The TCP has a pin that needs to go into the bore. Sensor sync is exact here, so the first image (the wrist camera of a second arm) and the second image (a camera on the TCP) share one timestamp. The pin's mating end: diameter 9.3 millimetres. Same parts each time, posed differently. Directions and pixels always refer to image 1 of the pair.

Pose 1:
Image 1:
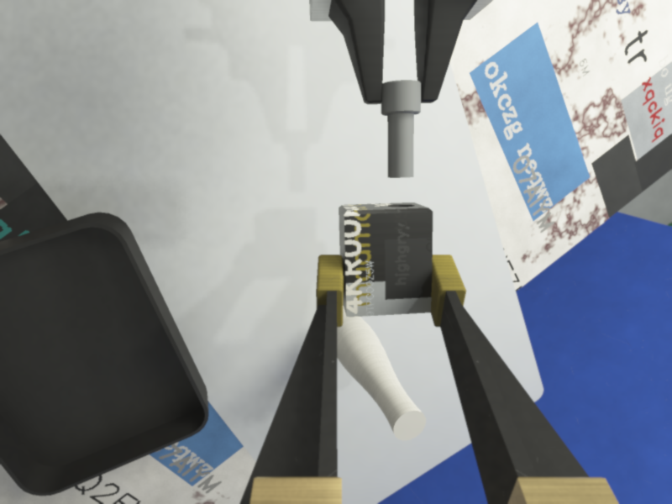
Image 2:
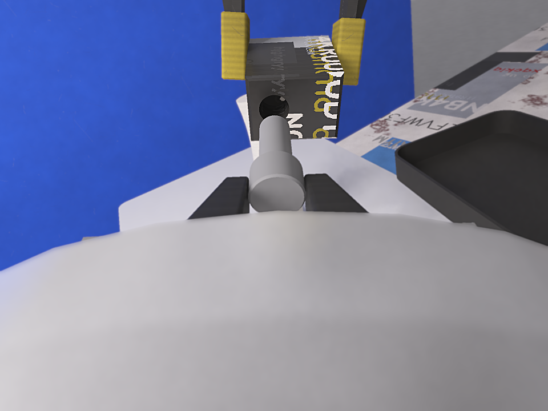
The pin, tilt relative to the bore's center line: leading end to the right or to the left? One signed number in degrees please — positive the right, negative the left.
0
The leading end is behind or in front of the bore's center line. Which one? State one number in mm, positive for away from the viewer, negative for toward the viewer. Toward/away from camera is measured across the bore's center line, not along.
1.4
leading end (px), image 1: x=400, y=177
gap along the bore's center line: 10.2 mm

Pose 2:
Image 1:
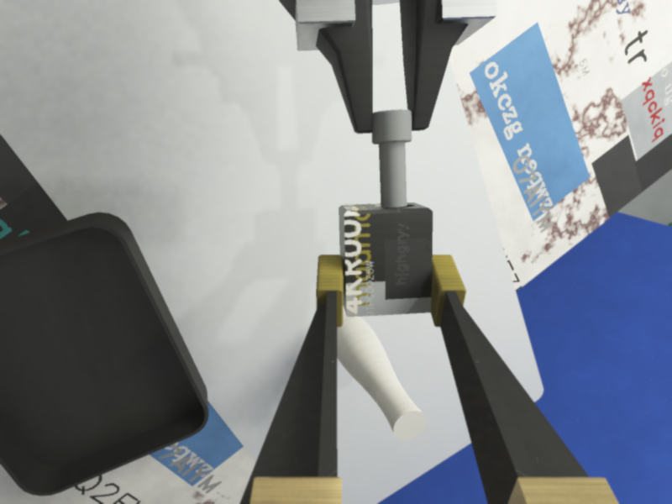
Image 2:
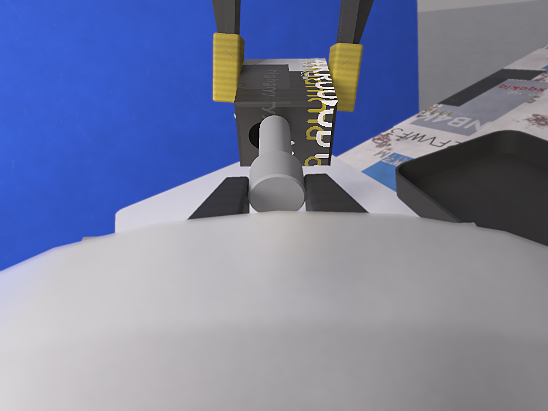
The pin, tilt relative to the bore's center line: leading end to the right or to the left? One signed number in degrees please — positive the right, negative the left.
2
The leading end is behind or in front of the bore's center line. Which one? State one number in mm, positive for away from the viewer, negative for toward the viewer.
-3.2
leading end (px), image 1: x=393, y=205
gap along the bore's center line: 0.3 mm

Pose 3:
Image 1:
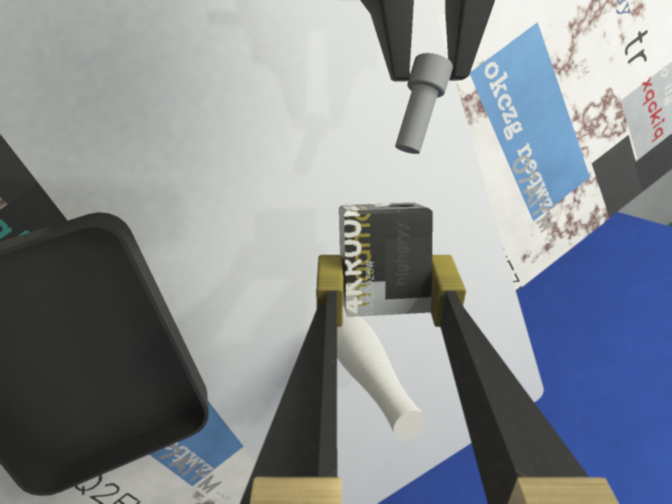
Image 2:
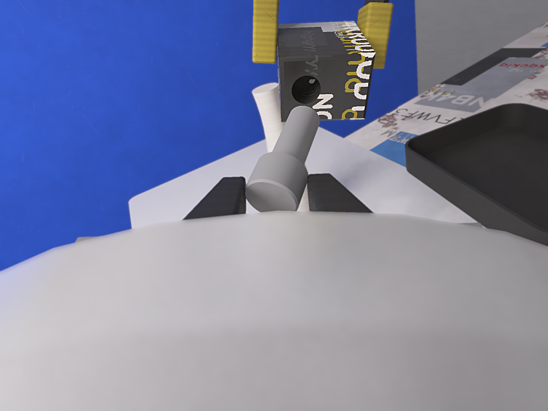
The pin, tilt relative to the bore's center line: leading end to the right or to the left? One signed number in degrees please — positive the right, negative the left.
-17
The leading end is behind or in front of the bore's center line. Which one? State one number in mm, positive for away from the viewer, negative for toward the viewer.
0.6
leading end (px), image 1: x=407, y=149
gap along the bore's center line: 19.9 mm

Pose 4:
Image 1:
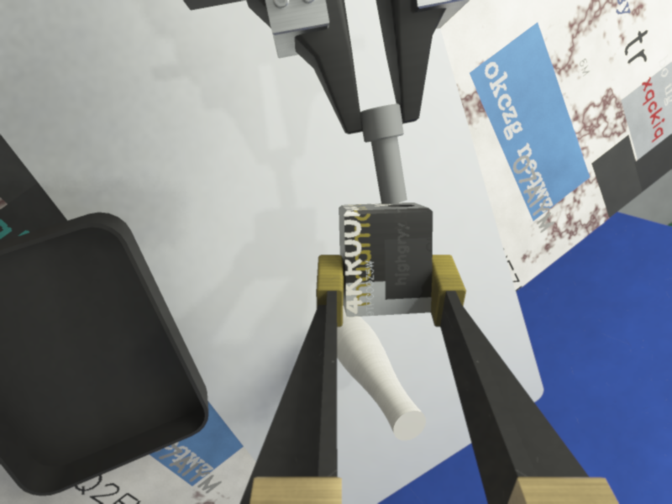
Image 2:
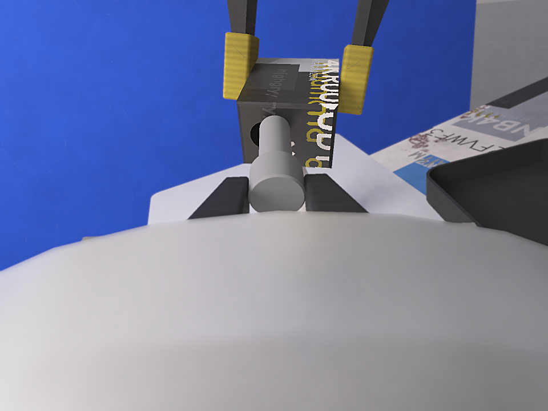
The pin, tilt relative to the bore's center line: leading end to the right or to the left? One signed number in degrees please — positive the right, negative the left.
9
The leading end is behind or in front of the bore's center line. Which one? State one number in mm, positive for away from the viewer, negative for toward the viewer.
-4.3
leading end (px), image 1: x=394, y=201
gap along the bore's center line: 1.9 mm
